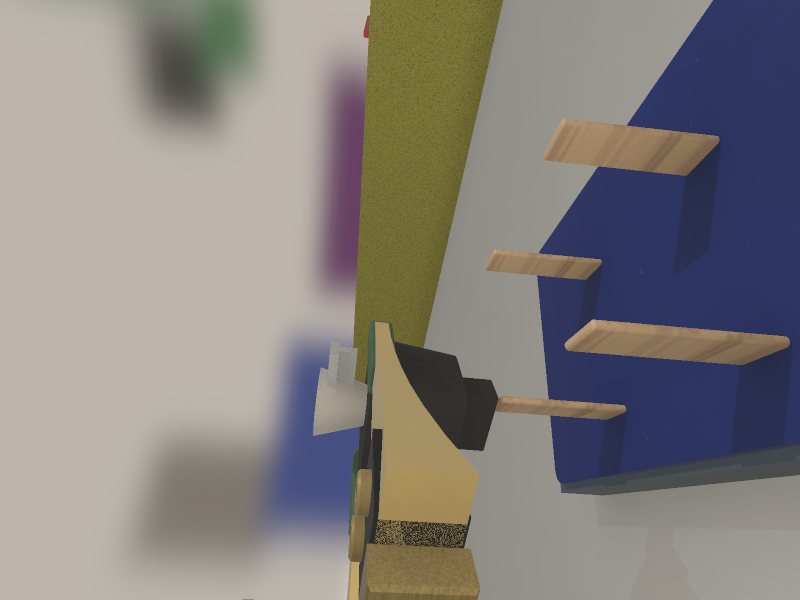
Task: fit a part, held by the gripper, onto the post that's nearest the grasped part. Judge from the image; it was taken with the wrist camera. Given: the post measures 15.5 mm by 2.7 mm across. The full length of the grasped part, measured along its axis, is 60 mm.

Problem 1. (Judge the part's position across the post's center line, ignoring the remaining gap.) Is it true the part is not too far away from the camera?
Yes
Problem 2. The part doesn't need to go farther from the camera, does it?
Yes, it does.
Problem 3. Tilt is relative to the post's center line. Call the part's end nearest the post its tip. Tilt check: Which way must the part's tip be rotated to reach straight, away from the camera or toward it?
The tip must be rotated 3° toward the camera.
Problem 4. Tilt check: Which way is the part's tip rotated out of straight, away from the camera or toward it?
The tip is rotated 3° away from the camera.
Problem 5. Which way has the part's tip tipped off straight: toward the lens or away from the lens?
Away from the lens, by 3°.
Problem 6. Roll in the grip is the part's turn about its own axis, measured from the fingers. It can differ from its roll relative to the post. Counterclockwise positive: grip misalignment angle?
-5°
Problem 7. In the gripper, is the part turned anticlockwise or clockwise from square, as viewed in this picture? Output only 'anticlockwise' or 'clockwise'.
clockwise
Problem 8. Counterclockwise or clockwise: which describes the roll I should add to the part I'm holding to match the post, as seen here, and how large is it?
Clockwise, 39°.
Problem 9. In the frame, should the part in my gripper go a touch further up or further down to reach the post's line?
up
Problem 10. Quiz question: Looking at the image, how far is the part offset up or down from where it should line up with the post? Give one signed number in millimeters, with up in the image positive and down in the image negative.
-4 mm
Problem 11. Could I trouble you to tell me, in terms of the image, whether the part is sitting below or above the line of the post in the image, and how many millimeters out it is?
Below, 4 mm
